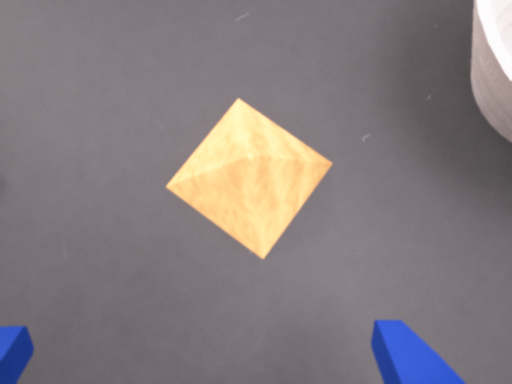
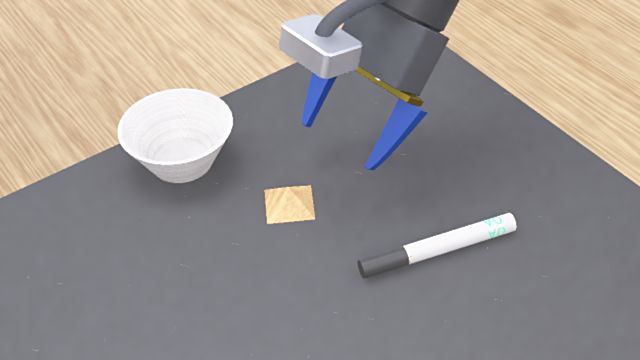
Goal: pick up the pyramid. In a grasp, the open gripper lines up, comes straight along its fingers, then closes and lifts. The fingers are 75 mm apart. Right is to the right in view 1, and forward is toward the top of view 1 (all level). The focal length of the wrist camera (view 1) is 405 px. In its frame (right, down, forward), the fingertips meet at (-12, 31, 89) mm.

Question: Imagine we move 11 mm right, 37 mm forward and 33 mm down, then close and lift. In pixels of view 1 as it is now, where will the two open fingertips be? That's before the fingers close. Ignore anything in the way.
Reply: (135, 203) and (369, 201)

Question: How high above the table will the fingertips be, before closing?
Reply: 12 mm

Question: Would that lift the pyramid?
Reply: No

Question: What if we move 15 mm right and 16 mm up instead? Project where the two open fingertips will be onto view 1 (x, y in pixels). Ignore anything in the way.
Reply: (65, 346) and (476, 339)
